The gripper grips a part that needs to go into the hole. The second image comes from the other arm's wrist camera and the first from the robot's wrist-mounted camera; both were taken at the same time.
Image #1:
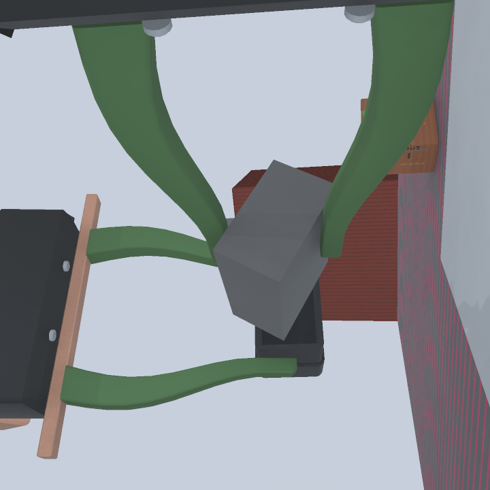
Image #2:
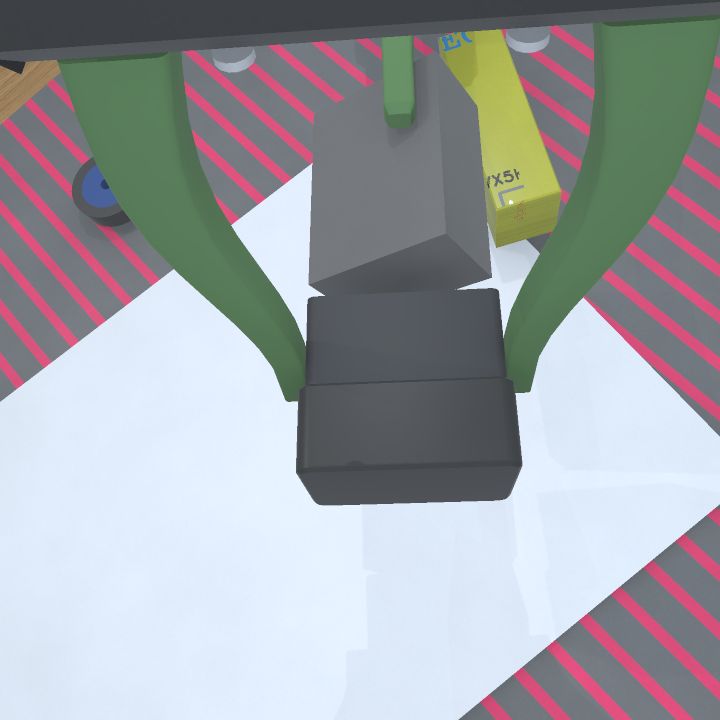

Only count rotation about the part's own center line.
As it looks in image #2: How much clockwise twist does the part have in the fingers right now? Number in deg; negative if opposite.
-30.2

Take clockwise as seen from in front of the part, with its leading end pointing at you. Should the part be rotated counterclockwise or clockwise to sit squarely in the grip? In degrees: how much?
30.2° clockwise
